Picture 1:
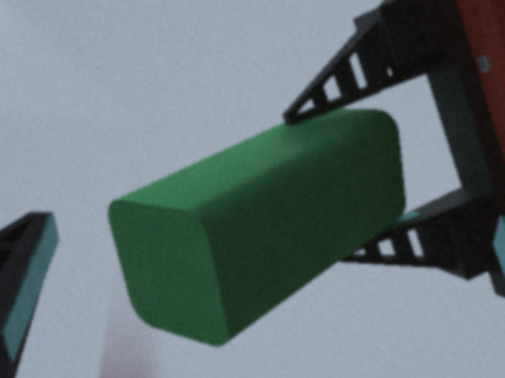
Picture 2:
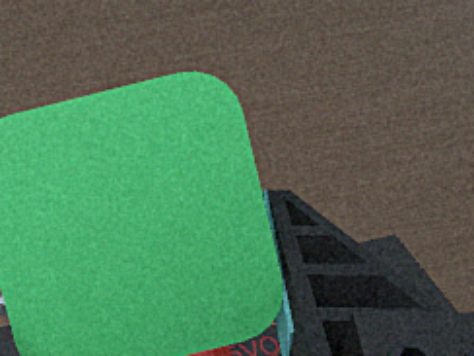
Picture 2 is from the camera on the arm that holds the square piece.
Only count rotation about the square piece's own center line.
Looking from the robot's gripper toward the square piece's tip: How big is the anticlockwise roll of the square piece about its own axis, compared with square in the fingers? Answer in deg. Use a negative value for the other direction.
14
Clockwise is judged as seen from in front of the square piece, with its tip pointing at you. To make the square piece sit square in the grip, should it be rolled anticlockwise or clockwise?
Anticlockwise
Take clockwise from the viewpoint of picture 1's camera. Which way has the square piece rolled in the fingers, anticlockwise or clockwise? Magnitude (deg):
Clockwise, 14 deg
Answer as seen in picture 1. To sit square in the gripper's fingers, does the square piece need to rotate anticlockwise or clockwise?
Anticlockwise
